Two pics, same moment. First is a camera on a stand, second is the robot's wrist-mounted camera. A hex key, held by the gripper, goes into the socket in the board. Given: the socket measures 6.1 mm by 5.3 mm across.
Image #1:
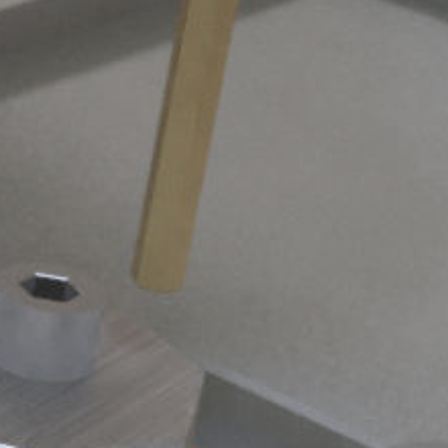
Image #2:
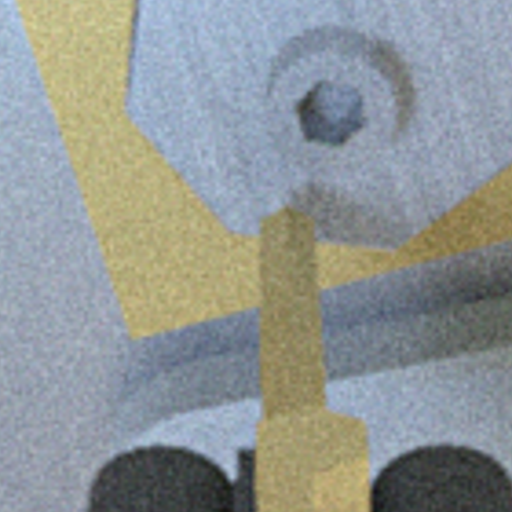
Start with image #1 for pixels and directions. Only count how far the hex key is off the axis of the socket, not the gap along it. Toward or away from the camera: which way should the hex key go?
Toward the camera
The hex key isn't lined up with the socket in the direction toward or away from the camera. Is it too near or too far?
Too far
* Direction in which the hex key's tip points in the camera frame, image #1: [-0.11, 0.93, 0.34]
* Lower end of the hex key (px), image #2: (287, 231)
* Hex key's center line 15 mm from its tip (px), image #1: (182, 143)
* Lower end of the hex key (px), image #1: (155, 283)
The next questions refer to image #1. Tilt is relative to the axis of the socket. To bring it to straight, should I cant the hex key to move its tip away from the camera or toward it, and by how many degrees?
Tip away from the camera, 1.6°
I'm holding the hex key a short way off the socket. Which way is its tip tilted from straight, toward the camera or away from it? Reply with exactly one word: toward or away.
toward
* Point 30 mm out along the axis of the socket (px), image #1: (99, 0)
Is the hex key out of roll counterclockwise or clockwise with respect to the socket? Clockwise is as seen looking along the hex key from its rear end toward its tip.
Clockwise
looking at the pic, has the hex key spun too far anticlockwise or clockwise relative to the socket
clockwise
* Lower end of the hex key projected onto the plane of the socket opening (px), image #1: (155, 285)
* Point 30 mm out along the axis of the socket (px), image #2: (340, 269)
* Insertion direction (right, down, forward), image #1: [-0.10, 0.92, 0.37]
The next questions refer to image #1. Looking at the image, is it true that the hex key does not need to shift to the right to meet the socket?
Yes
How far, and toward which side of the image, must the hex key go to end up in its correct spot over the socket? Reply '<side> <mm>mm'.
left 10mm
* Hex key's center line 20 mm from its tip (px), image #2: (291, 347)
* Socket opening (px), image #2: (331, 114)
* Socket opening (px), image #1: (50, 287)
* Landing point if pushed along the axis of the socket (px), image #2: (287, 230)
